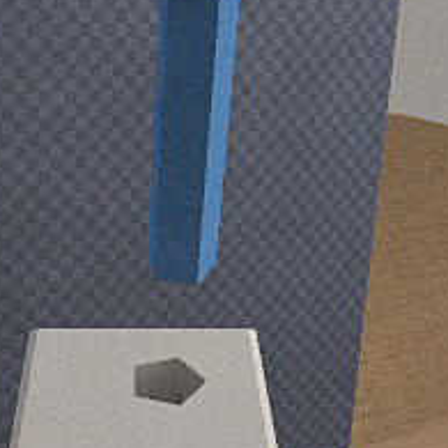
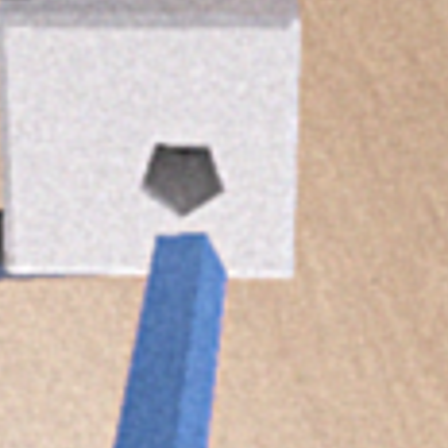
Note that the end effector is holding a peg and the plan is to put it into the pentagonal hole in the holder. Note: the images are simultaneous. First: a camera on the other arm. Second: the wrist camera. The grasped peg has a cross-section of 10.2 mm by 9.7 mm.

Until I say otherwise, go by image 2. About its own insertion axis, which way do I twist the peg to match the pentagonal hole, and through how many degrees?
Clockwise, through 7 degrees.
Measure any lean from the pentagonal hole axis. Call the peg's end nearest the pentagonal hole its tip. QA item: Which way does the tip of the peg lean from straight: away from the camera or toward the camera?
The tip leans 2° toward the camera.
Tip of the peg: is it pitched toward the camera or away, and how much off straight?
Toward, 2°
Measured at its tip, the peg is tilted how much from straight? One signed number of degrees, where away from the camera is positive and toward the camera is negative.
-2°
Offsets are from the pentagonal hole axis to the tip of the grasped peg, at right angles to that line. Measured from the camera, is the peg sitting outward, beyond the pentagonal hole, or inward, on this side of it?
Outward
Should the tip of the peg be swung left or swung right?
It should be swung left.
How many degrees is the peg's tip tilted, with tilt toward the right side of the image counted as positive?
4°
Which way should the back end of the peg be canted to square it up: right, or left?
It should be canted right.
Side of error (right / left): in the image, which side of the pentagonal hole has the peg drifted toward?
Right
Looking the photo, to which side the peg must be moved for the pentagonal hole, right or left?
Left
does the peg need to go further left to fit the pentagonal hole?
yes
